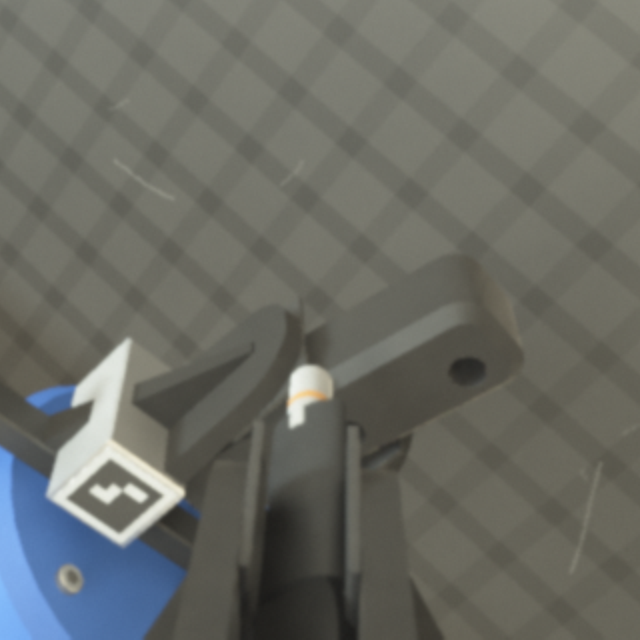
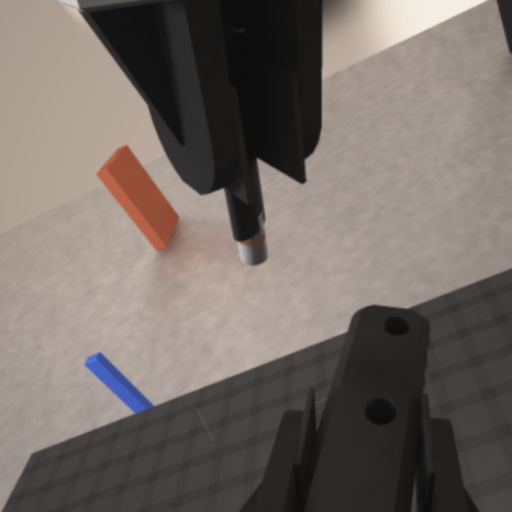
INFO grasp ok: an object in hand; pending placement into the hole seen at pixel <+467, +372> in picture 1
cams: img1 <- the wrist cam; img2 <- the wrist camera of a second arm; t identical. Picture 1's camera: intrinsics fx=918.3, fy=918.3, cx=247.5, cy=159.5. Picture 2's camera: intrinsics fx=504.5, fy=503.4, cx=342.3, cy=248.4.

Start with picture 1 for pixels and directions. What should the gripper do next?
Shift the object 23 mm right and 19 mm away from the camera. Then slide it straight in.
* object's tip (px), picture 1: [311, 380]
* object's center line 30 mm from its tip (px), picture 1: [301, 575]
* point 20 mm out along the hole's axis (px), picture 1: [484, 467]
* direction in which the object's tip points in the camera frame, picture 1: [0.09, -0.46, 0.88]
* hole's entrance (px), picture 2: [397, 325]
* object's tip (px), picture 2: [254, 258]
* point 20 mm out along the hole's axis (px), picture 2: [399, 254]
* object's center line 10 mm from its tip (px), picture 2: [247, 215]
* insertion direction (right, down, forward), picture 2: [0.04, 0.82, 0.57]
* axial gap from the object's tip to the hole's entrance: 22 mm
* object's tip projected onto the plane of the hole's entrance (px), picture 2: [268, 338]
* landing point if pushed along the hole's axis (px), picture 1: [316, 283]
